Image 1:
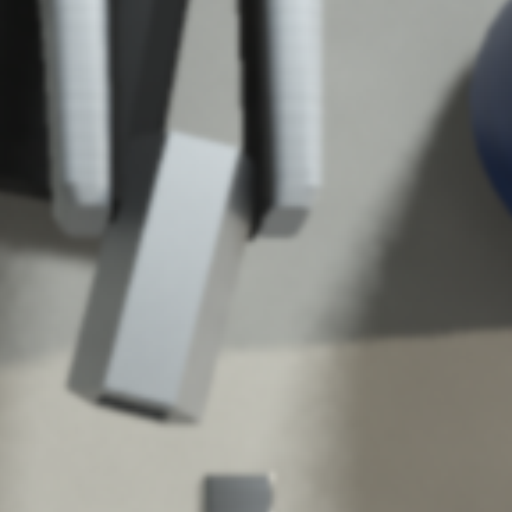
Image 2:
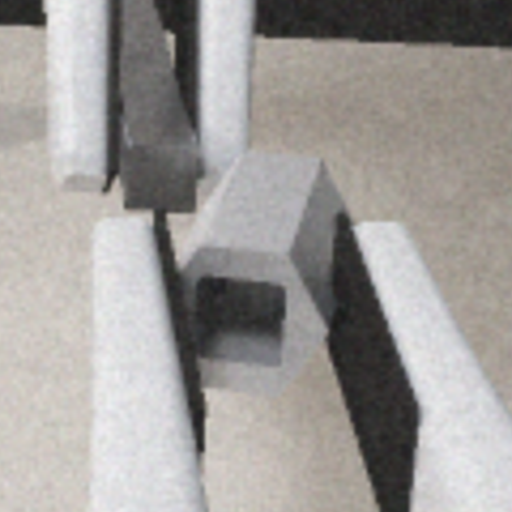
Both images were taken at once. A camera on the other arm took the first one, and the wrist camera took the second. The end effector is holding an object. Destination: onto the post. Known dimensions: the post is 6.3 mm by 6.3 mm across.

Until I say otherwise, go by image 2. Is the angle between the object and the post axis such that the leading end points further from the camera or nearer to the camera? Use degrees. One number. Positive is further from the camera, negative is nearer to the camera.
+8
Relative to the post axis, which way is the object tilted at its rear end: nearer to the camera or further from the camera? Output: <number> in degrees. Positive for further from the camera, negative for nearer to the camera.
-8
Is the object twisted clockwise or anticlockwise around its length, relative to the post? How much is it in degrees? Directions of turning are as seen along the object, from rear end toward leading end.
1° anticlockwise
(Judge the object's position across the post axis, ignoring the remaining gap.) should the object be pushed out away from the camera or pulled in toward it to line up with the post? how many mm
pulled in toward the camera, 4 mm
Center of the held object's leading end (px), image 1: (132, 408)
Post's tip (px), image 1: (234, 480)
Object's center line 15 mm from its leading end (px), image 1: (170, 257)
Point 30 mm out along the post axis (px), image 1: (226, 172)
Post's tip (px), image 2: (162, 179)
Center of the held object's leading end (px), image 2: (278, 217)
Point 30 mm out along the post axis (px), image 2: (197, 321)
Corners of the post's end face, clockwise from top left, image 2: (128, 144), (200, 146), (195, 213), (124, 211)
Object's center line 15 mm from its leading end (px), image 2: (256, 275)
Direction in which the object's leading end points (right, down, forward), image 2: [0.27, -0.24, 0.93]
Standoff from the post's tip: 7 mm
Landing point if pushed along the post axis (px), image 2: (267, 187)
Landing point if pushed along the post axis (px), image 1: (133, 480)
